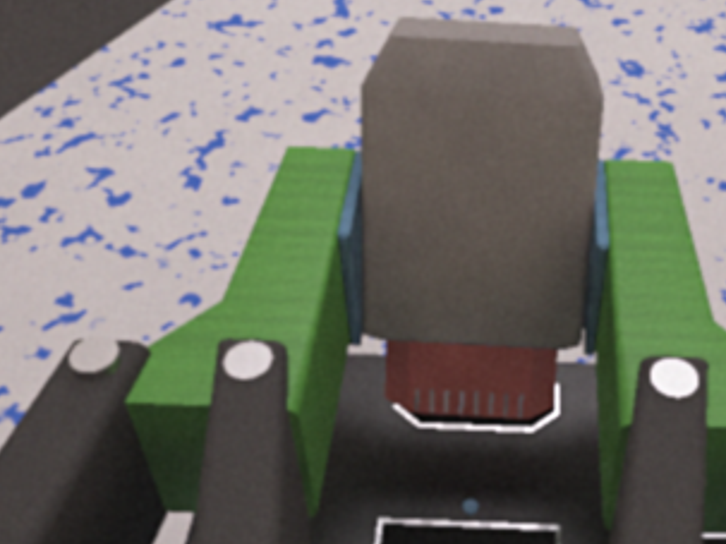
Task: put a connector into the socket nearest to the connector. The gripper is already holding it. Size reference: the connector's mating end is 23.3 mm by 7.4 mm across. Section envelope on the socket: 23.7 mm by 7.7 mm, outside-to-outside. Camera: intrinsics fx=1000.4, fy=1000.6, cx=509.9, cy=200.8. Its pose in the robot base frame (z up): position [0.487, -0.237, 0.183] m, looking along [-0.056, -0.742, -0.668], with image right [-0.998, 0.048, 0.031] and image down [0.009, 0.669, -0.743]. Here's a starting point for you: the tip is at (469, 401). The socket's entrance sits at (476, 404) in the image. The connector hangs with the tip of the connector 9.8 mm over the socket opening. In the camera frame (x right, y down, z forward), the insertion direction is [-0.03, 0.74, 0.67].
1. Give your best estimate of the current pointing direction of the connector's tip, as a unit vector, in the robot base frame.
[0.04, 0.33, -0.94]
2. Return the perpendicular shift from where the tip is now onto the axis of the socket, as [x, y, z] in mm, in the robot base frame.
[-1.3, -6.6, 0.0]
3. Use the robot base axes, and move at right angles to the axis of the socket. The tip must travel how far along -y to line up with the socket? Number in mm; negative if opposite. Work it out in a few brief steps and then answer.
Move right ≈ 1.1 mm, along [-1.00, 0.03, 0.00]
Move to the far side ≈ 6.6 mm, along [-0.03, -1.00, 0.00]
y: 1.1 × 0.03 + 6.6 × -1.0 = -6.6 mm
So: 6.6
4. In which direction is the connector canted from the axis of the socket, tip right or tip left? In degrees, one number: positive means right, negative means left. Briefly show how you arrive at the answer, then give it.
Tip at (469, 401)
50 mm back along its center line: (485, 48)
If it were straight, that would be at (471, 112)
The difference has a component of 14.5 px right
At about 8.88 px/mm, that's 14.5 / 8.88 = 1.6 mm
Its top leans asin(1.6 / 50) = 2° that way, so its tip points left
So: -2
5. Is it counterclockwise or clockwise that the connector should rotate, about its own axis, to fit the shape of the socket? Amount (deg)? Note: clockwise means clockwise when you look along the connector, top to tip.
0°
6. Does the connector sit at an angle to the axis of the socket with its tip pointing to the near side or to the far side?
near side
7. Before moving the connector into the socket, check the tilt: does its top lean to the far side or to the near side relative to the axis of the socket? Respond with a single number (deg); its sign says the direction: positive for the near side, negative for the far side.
-19
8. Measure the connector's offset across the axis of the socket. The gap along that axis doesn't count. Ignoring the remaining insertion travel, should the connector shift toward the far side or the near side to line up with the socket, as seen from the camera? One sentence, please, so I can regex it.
It should shift toward the far side.
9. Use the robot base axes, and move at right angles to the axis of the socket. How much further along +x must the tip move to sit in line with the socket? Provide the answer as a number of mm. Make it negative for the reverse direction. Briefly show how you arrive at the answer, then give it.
Move right ≈ 1.1 mm, along [-1.00, 0.03, 0.00]
Move to the far side ≈ 6.6 mm, along [-0.03, -1.00, 0.00]
x: 1.1 × -1.0 + 6.6 × -0.03 = -1.3 mm
So: -1.3
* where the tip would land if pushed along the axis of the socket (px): (469, 442)
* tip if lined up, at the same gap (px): (477, 363)
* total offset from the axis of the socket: 6.7 mm
